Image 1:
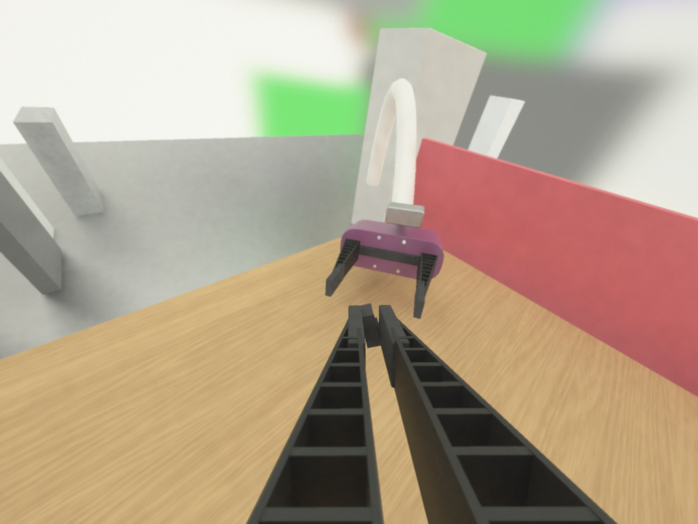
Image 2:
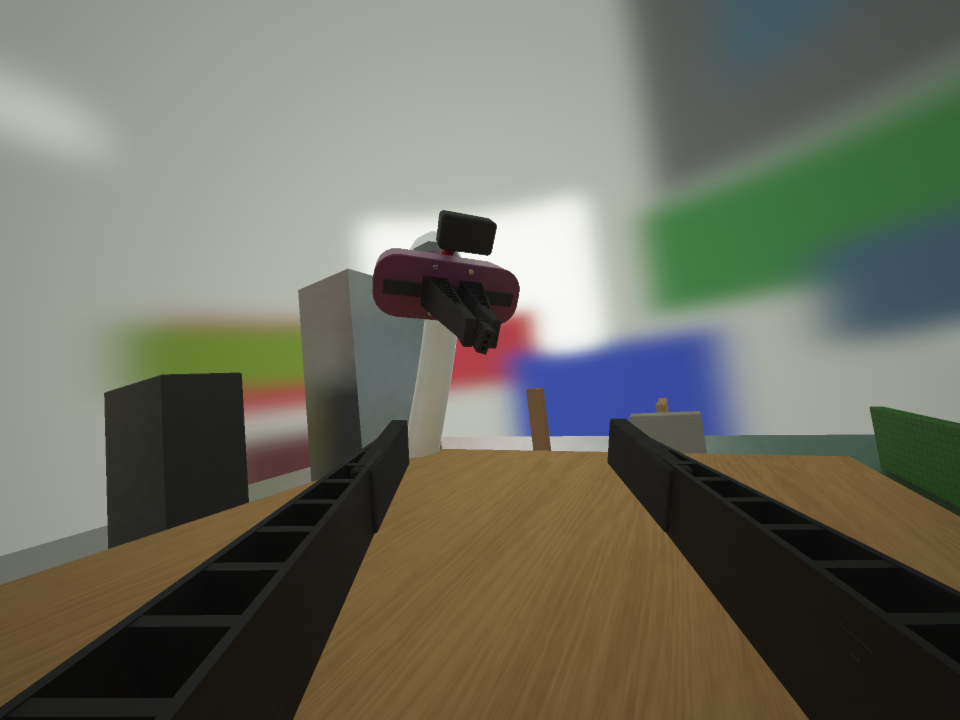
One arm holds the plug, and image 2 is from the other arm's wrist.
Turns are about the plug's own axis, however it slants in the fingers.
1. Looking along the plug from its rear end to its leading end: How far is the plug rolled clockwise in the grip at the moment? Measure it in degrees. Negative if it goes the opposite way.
-13
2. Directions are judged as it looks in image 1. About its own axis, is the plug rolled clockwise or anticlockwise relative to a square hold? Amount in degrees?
13 degrees anticlockwise
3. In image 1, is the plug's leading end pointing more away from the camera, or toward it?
away
